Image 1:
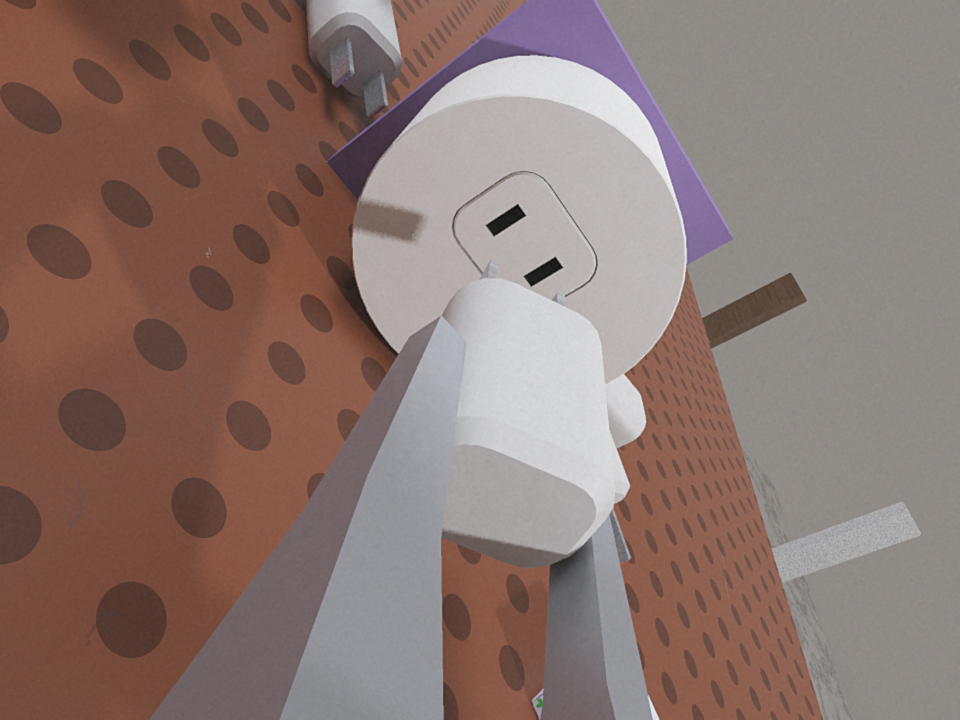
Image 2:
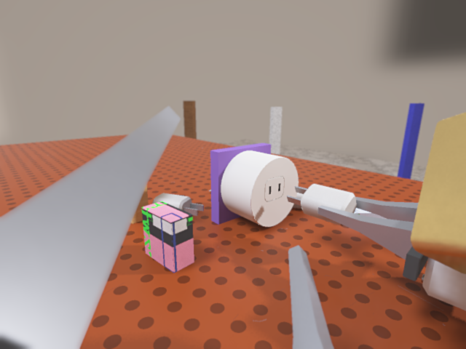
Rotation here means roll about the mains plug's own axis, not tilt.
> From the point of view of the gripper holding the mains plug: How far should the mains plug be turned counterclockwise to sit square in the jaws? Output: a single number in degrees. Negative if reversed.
-25
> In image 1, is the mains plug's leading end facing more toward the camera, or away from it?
away
